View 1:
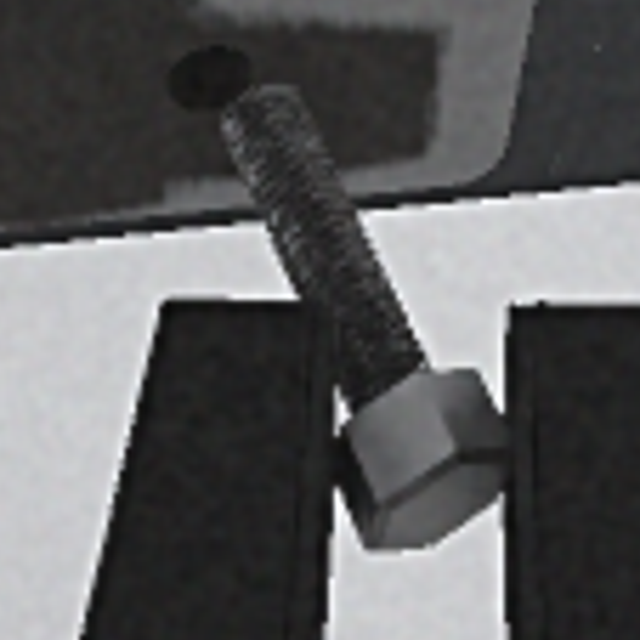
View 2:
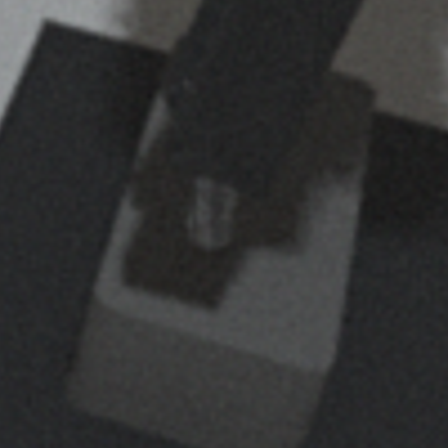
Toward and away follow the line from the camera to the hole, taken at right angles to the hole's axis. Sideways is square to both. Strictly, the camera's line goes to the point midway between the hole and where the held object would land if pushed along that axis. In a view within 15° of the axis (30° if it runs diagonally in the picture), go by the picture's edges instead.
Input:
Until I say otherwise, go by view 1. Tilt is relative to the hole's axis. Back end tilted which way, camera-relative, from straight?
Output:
Away from the camera.

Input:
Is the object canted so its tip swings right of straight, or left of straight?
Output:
Left

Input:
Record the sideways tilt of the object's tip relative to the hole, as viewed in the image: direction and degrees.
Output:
Left, 13°

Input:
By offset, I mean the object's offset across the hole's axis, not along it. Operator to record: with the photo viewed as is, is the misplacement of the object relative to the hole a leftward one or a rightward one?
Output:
Rightward

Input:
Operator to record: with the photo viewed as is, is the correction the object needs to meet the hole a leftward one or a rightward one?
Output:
Leftward

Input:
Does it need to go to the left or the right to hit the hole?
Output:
left

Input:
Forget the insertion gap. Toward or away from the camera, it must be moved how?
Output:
Toward the camera
